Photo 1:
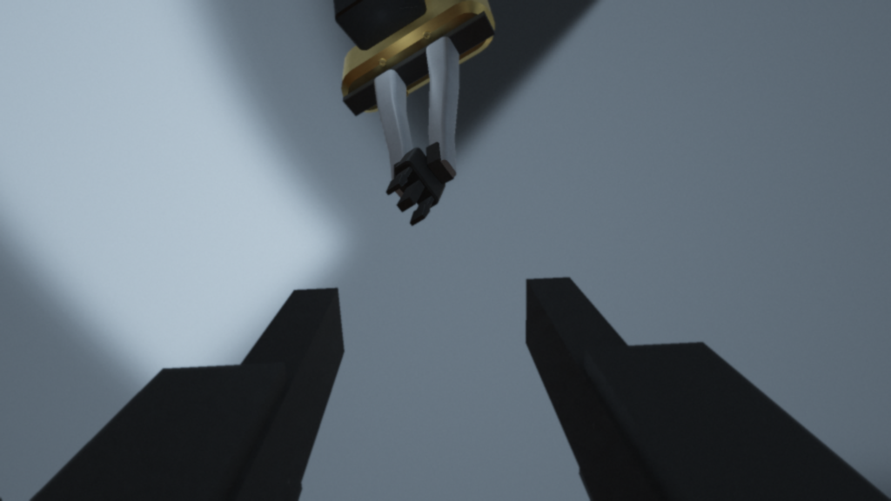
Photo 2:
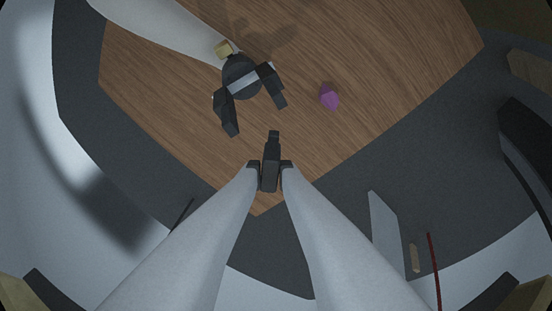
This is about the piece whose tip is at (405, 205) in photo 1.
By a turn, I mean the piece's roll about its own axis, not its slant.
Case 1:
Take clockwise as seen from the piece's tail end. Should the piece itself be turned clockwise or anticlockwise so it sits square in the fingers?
anticlockwise
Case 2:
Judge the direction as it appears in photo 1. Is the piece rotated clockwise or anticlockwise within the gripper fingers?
anticlockwise
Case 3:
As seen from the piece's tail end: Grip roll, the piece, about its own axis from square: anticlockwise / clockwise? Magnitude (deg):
clockwise, 6°
